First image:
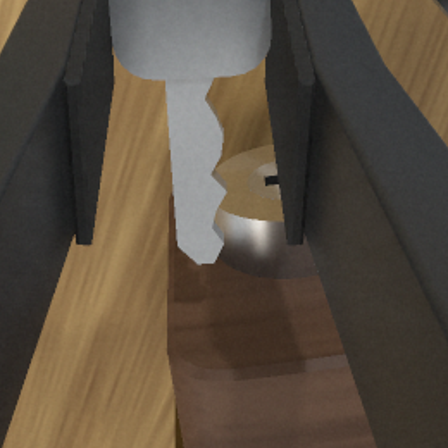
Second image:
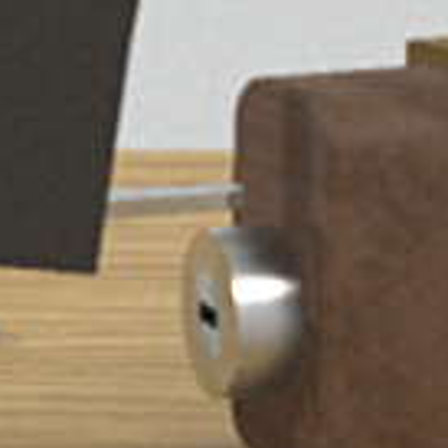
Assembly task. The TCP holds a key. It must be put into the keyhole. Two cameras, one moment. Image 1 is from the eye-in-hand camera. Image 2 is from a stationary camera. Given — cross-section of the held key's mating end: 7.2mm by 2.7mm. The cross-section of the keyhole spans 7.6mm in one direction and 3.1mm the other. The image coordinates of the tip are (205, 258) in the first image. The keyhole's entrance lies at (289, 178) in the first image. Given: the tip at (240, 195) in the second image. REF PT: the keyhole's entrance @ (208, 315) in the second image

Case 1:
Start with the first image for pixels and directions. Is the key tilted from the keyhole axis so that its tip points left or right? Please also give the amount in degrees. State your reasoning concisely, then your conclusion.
Tip at (205, 258)
30 mm back along its center line: (192, 50)
If it were straight, that would be at (177, 52)
The difference has a component of 15.2 px right
At about 8.16 px/mm, that's 15.2 / 8.16 = 1.9 mm
Its rear end leans asin(1.9 / 30) = 4° that way, so its tip points left
Answer: 4° left

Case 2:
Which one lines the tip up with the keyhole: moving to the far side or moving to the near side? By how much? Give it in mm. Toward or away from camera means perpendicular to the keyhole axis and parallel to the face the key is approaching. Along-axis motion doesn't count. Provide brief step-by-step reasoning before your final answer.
The first image: tip at (205, 258), keyhole at (289, 178)
The second image: tip at (240, 195), keyhole at (208, 315)
Let g be the gap along the axis, d the offset away from the first image's camera, and s the offset to the right in the first image
s ≈ -13.2 mm
In the first image it looks -9.9 mm out along the axis: 0.88 g + 0.47 d + 0.02 s = -9.9
In the second image it looks -16.2 mm across the axis (down is positive): 0.96 d - 0.28 s = -16.2
Solving: g = 0.1 mm, d = -20.7 mm
Answer: 20.7 mm to the far side

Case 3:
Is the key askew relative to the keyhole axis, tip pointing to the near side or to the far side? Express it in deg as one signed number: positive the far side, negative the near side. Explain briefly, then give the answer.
Tip at (205, 258)
30 mm back along its center line: (192, 50)
If it were straight, that would be at (177, 52)
The difference has a component of 0.1 px to the near side
At about 2.76 px/mm, that's 0.1 / 2.76 = 0.0 mm
Its rear end leans asin(0.0 / 30) = 0° that way
Answer: 0

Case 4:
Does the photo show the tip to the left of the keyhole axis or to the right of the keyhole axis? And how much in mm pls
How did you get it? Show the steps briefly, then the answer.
Tip at (205, 258), keyhole at (289, 178)
Gap along the axis ≈ 0.2 mm
Pushed straight in, it lands at (205, 259)
Its miss has a component of 91.4 px left
Scale that way ≈ 6.95 px/mm
Offset = 91.4 / 6.95 = 13.2 mm
Answer: 13.2 mm left

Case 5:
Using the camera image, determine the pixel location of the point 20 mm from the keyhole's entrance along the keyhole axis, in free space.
(277, 58)

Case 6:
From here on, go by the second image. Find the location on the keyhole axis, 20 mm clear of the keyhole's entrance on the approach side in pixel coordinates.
(81, 327)

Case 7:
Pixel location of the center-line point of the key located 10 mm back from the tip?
(171, 200)

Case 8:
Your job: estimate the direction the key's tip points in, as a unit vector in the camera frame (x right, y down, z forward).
[0.99, -0.09, 0.11]

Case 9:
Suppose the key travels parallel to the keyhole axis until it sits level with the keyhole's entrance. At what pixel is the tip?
(242, 195)

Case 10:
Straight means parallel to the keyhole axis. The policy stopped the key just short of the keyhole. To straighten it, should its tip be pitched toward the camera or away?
Its tip should be pitched away from the camera.

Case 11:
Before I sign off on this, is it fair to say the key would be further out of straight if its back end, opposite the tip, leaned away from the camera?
Yes
